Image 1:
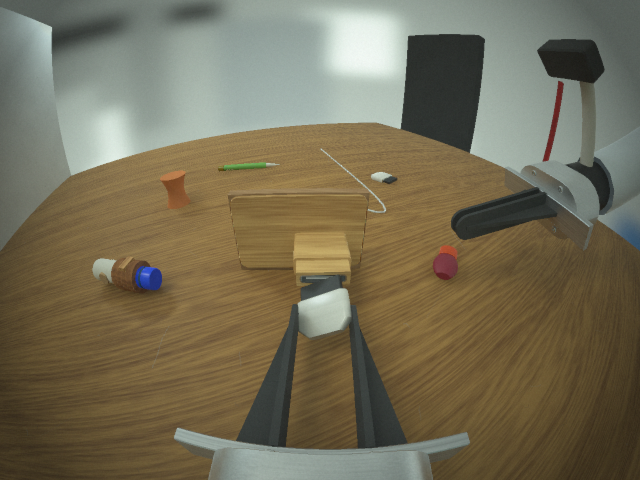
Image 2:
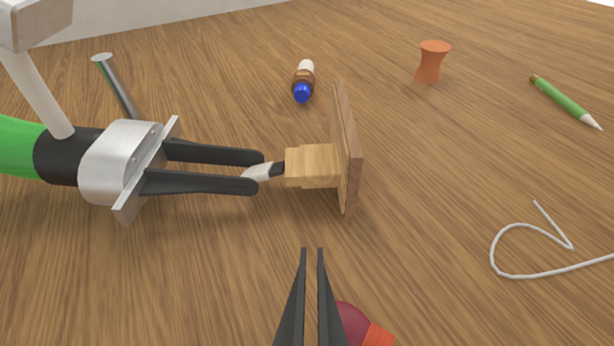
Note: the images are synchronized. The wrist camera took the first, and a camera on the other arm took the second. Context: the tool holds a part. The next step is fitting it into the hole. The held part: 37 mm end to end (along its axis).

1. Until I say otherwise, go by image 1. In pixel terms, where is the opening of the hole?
(323, 278)
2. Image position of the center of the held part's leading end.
(320, 282)
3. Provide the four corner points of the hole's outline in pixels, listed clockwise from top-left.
(300, 276), (345, 275), (345, 281), (301, 282)
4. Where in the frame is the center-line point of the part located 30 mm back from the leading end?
(324, 324)
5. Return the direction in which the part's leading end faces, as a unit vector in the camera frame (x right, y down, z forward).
[-0.09, -0.72, 0.69]
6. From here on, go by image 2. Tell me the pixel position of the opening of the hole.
(285, 166)
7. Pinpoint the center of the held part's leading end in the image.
(284, 167)
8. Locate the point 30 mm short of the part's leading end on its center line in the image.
(250, 174)
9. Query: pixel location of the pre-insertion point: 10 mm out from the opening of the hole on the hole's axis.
(273, 167)
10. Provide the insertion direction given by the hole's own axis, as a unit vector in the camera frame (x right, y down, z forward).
[1.00, -0.05, 0.00]
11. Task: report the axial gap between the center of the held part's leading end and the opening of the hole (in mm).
1 mm
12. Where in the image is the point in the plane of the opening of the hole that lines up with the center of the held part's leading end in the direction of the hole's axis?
(286, 166)
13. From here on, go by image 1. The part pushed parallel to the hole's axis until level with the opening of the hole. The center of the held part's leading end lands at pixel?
(320, 281)
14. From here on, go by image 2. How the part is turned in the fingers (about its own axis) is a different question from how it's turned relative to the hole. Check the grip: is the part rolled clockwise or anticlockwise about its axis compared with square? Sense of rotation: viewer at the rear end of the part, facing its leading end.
Anticlockwise
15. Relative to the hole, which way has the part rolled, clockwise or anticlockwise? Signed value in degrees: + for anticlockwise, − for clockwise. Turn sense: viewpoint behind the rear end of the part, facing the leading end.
28
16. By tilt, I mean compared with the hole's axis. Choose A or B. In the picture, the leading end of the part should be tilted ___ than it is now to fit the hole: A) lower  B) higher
A
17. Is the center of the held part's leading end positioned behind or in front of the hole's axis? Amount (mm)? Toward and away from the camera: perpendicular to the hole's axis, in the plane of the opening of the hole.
Behind, 3 mm
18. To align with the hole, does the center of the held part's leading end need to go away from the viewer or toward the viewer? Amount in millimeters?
Toward, 3 mm
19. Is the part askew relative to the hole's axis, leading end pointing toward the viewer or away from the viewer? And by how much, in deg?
Toward, 7°
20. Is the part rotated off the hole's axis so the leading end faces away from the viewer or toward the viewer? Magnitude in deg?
Toward, 7°
